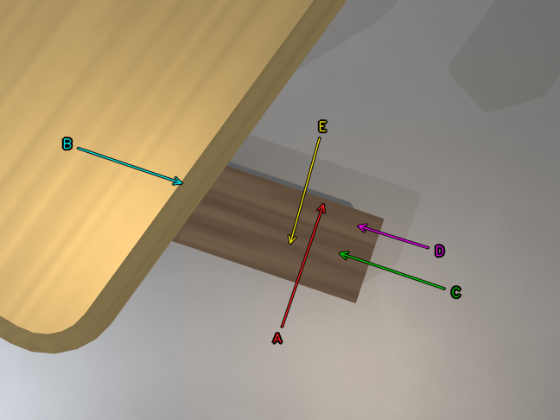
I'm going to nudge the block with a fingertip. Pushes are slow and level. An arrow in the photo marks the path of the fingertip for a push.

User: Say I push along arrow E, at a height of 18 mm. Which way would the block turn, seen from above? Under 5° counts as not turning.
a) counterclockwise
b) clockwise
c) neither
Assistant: b
